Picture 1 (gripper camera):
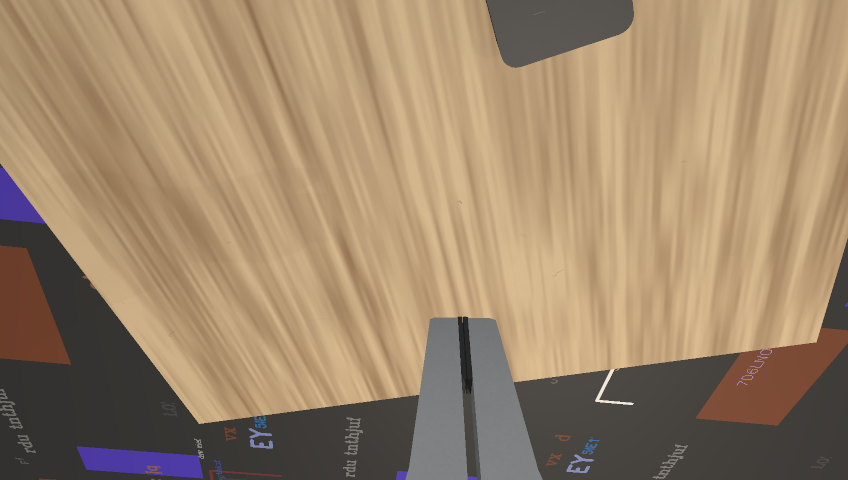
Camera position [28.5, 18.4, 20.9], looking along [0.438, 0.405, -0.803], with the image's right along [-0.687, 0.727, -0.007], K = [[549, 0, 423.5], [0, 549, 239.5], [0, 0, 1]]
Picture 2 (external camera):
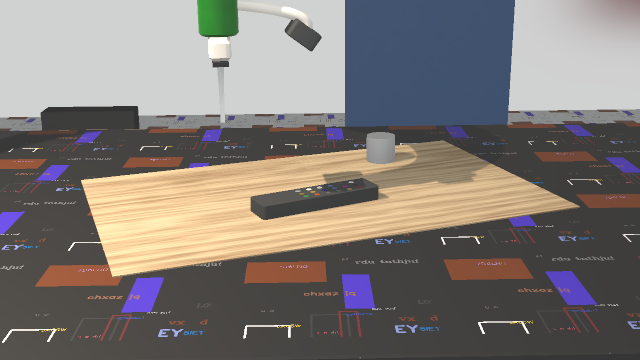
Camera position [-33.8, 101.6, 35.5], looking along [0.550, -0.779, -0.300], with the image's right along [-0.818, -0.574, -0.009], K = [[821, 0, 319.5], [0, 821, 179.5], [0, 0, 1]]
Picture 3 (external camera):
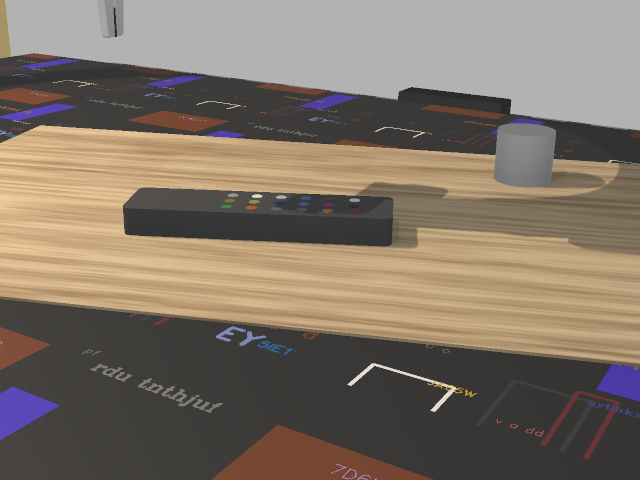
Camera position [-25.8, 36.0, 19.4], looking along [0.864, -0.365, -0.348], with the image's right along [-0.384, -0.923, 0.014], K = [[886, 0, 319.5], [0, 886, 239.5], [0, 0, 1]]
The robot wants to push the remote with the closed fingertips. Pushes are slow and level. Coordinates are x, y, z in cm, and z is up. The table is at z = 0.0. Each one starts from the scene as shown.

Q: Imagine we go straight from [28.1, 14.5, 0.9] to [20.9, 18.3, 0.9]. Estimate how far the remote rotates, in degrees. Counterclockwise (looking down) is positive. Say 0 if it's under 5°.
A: -43

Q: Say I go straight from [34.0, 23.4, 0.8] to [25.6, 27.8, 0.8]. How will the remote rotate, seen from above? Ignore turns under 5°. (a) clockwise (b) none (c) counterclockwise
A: c

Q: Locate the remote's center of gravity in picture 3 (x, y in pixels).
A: [260, 215]

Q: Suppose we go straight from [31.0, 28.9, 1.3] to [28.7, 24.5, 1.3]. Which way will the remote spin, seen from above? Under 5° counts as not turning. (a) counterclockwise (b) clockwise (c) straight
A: c

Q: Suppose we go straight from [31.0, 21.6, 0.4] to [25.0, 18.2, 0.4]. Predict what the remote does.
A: It slides, and turns counterclockwise by about 15° (seen from above).
